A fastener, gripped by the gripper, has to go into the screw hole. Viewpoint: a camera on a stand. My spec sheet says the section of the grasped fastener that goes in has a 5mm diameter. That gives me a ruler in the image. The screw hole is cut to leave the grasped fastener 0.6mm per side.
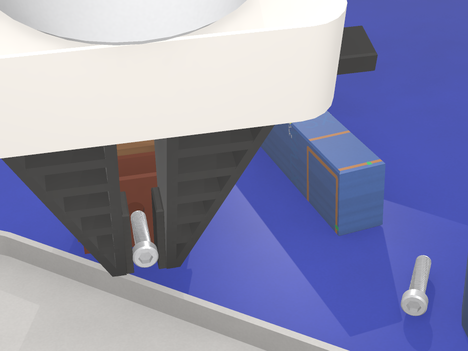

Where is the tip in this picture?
(138, 216)

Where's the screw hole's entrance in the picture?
(134, 210)

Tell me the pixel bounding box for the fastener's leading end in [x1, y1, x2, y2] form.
[130, 210, 145, 223]

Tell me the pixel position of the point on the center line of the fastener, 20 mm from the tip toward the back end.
(144, 251)

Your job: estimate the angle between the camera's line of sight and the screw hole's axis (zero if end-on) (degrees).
32 degrees

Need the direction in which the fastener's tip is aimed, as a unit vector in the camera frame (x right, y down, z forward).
[-0.20, -0.48, 0.85]

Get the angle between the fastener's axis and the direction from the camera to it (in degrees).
32 degrees

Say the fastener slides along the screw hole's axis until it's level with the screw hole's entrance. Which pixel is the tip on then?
(137, 215)

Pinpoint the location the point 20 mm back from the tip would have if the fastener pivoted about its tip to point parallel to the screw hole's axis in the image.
(144, 251)

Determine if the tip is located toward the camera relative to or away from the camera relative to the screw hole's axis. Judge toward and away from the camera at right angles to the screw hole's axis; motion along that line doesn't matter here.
away

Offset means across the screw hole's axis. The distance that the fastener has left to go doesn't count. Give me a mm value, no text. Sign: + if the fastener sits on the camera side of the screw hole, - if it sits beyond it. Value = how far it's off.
-2

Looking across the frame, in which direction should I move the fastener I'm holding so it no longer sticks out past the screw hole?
To the left.

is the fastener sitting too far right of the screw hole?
yes

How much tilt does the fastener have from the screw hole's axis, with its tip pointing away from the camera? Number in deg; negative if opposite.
0

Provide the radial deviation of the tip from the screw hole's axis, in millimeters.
2 mm
